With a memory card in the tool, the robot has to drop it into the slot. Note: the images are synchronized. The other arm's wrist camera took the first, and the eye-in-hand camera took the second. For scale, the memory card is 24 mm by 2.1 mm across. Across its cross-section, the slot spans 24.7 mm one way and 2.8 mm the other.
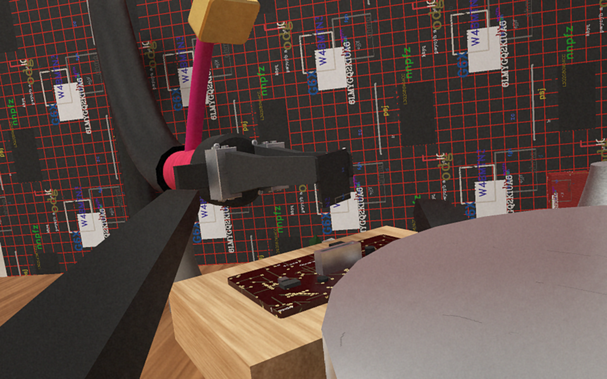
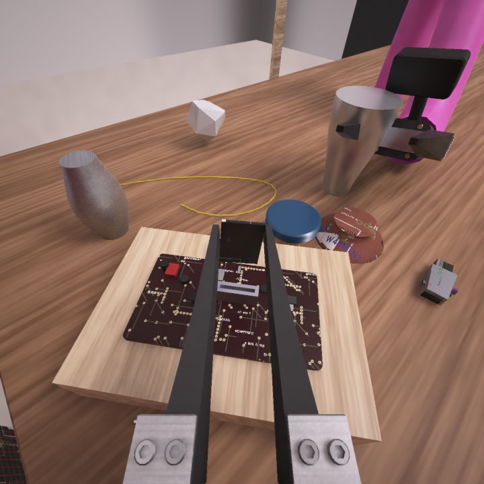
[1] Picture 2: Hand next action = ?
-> Tilt the memory card's rear end 4.7° to the left and 5.3° toward the viewer, pivoting on its lower end. Turn it 8.2° clockwise, as seen from its rear end. Shift the memory card 2.5 mm toward the viewer. Then slide it straight in.
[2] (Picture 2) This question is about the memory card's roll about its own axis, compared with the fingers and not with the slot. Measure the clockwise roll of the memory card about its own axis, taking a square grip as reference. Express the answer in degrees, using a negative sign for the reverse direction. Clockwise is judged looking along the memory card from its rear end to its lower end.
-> -0.4
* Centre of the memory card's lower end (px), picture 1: [336, 203]
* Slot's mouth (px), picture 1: [337, 246]
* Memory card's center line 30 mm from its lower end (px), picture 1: [331, 155]
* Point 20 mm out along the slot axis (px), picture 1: [334, 215]
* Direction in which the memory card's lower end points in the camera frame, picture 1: [0.11, 0.96, 0.26]
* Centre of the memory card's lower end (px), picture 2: [238, 261]
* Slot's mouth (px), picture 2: [237, 288]
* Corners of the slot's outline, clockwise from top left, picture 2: [220, 284], [255, 289], [254, 292], [219, 287]
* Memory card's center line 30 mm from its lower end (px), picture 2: [243, 224]
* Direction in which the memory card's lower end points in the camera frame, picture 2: [-0.11, 0.72, 0.68]
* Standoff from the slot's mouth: 27.8 mm
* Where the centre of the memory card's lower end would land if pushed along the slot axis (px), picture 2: [237, 285]
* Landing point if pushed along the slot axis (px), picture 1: [340, 247]
